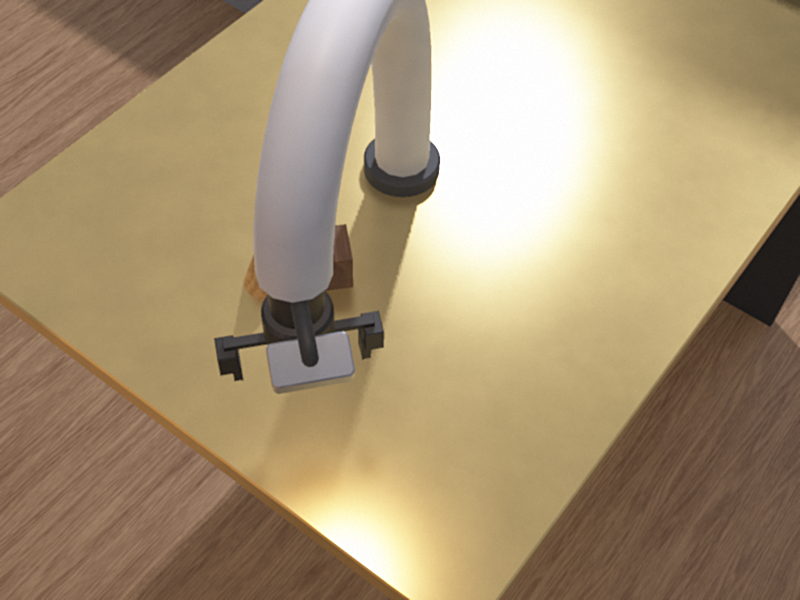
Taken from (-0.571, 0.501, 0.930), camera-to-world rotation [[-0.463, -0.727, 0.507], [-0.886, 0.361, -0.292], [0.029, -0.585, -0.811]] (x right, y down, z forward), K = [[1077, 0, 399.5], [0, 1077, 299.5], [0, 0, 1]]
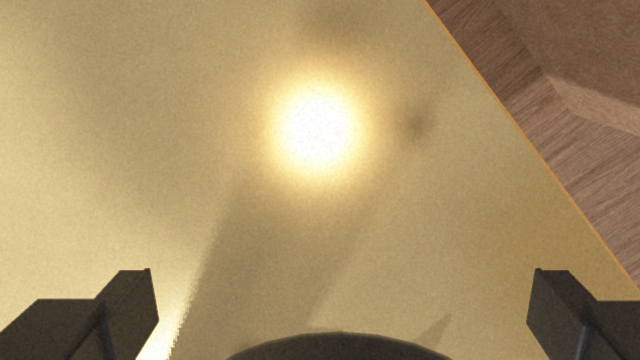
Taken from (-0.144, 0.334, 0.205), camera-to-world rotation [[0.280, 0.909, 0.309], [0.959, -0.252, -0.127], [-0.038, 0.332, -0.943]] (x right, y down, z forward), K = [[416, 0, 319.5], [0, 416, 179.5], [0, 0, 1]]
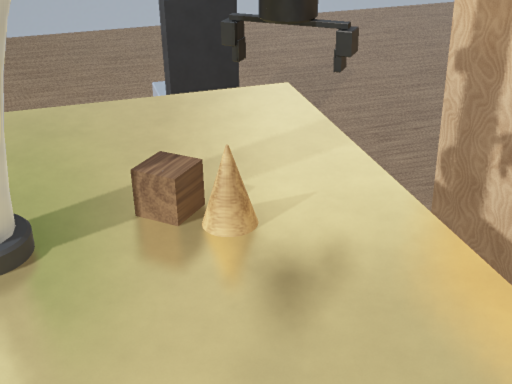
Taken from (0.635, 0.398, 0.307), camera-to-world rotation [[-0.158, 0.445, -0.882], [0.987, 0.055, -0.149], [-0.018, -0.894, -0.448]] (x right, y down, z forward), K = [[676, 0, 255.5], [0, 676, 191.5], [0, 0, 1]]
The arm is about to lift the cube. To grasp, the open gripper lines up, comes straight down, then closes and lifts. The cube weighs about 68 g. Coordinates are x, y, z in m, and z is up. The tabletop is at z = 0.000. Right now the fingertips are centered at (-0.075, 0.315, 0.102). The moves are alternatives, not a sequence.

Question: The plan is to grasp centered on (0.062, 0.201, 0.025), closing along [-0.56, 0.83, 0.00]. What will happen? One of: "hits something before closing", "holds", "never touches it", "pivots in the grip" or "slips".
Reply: slips

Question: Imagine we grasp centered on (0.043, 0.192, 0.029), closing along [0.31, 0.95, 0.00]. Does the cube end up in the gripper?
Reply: No

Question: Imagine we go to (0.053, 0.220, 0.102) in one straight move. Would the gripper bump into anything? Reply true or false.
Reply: false

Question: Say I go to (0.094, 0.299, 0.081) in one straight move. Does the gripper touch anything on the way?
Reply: No

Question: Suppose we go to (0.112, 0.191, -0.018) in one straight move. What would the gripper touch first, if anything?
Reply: The wooden cone
